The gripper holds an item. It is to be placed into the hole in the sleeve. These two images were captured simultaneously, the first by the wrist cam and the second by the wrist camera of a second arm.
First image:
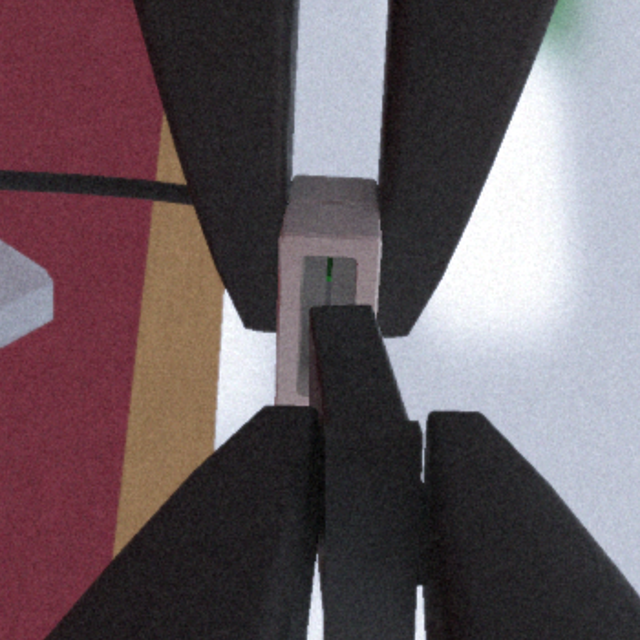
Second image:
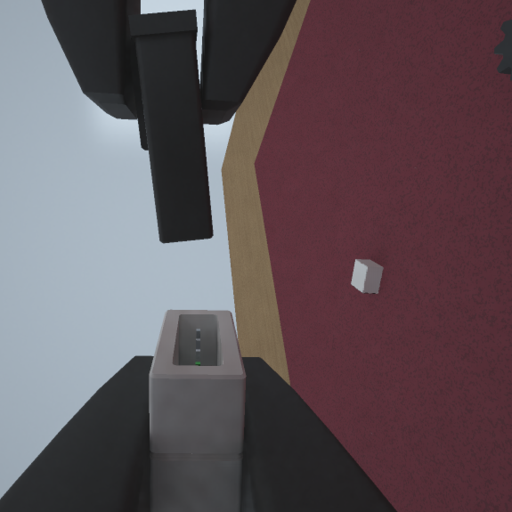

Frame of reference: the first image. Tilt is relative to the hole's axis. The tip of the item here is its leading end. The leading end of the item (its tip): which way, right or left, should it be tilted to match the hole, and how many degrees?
Right, 6°
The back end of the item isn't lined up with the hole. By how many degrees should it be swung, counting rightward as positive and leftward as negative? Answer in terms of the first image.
-6°
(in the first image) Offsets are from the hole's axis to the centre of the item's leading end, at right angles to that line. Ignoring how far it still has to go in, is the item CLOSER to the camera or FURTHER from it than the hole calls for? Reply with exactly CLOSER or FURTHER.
CLOSER
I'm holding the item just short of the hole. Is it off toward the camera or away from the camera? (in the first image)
It's off toward the camera.
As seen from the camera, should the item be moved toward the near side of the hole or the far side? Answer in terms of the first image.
far
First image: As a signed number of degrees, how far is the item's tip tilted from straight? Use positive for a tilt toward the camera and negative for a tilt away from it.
-3°
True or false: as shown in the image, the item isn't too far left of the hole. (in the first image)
True
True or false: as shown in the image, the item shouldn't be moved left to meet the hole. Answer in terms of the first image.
False
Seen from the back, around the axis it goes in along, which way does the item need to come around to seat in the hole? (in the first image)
Clockwise
